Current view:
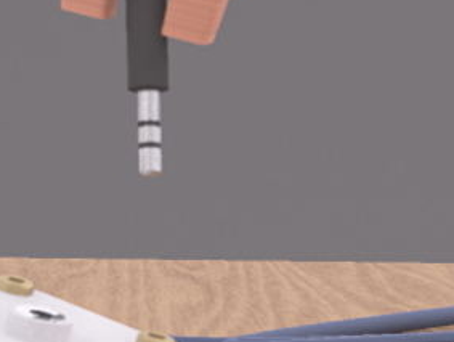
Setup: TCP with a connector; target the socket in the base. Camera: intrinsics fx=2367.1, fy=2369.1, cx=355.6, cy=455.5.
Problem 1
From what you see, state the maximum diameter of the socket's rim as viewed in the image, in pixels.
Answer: 26 px

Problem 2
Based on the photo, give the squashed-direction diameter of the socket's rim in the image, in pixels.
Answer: 6 px

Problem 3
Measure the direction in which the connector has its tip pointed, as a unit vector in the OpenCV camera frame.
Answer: [0.03, 1.00, -0.04]

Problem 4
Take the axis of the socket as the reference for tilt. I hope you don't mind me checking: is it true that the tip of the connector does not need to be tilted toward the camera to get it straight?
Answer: Yes

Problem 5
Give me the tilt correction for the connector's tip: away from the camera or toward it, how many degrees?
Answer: Away from the camera, 20°

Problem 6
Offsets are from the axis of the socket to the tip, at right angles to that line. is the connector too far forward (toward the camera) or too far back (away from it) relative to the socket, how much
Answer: too far back, 13.2 mm

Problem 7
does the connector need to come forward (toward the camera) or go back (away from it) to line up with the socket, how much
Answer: forward, 13.2 mm

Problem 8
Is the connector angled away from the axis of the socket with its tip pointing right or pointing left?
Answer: Right

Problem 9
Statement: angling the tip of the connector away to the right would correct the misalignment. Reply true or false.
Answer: false

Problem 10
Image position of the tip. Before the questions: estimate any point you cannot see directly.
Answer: (150, 175)

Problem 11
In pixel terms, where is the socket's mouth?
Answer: (41, 313)

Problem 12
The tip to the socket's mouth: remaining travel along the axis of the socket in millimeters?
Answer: 23.1 mm

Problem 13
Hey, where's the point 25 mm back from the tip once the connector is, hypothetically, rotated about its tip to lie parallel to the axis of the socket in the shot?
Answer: (183, 23)

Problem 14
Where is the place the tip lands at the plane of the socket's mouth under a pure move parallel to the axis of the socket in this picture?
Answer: (120, 311)

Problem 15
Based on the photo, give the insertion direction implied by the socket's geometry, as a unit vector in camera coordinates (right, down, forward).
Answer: [-0.23, 0.94, 0.27]
